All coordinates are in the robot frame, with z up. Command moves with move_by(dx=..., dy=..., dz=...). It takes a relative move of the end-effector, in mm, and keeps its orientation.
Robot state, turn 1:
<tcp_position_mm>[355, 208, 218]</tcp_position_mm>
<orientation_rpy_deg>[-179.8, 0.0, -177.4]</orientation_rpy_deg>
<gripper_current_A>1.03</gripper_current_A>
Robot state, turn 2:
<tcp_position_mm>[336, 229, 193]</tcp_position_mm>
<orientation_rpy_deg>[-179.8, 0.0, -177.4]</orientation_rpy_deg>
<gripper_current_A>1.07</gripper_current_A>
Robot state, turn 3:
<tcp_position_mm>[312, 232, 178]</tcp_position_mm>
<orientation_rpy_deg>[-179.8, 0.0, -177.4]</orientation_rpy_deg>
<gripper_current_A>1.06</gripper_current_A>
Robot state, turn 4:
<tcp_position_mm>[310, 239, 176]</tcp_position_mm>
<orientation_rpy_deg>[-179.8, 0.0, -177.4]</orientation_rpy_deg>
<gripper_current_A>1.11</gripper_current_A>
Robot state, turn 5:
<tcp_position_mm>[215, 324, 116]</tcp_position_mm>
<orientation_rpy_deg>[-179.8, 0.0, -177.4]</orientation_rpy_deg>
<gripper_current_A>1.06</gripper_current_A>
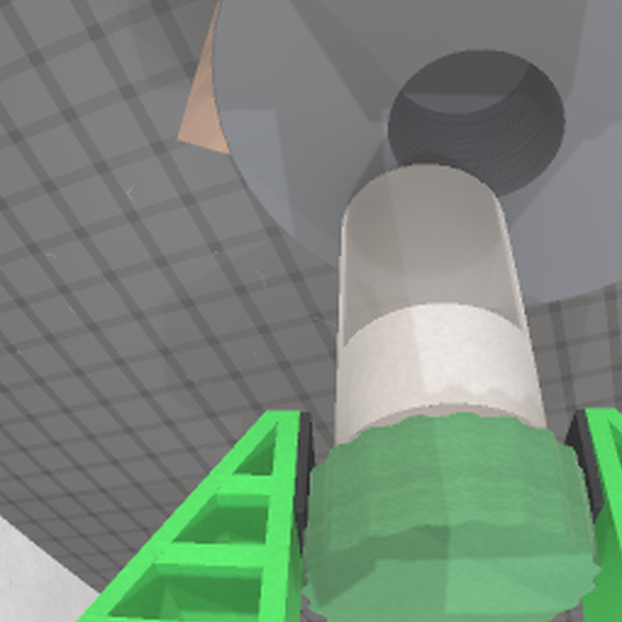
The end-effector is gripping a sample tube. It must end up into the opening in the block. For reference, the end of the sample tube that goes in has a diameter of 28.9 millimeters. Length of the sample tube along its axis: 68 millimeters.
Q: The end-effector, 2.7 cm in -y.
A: move_by(dx=0, dy=-27, dz=0)
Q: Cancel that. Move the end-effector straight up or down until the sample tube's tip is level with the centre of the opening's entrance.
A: move_by(dx=0, dy=0, dz=-1)
